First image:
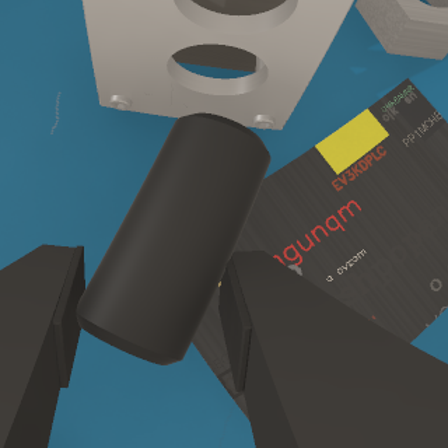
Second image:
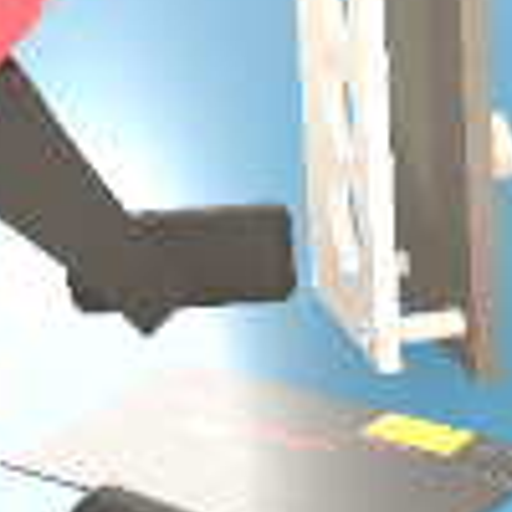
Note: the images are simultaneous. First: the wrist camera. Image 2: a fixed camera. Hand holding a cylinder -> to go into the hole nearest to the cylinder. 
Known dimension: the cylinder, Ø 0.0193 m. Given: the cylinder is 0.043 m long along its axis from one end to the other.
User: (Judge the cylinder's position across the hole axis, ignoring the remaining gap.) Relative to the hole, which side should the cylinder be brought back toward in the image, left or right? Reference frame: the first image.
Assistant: Left
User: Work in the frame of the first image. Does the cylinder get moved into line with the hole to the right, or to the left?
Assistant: left
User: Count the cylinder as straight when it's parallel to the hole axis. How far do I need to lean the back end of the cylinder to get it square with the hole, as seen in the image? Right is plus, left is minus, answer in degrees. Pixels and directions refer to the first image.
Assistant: 17°
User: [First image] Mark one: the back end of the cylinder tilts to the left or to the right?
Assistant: left
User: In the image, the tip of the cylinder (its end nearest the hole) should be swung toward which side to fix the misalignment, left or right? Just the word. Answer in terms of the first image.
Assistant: left
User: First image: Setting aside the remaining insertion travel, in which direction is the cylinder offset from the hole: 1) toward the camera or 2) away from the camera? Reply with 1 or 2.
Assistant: 2
